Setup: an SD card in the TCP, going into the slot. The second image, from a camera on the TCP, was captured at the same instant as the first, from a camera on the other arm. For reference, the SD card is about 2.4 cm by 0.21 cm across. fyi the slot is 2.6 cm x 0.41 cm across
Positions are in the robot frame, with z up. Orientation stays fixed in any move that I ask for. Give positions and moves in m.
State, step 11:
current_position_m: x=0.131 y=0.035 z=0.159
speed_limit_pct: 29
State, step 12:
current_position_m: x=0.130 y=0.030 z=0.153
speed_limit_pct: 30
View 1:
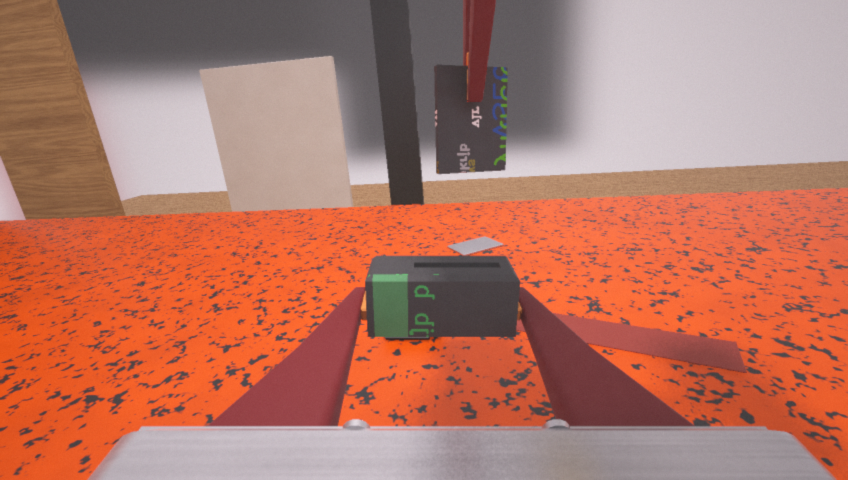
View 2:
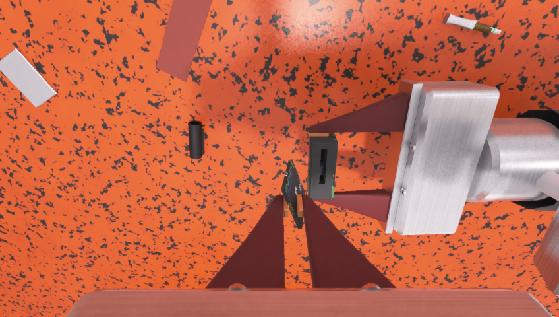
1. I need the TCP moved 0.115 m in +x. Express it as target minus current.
x=0.115 y=0.000 z=0.000
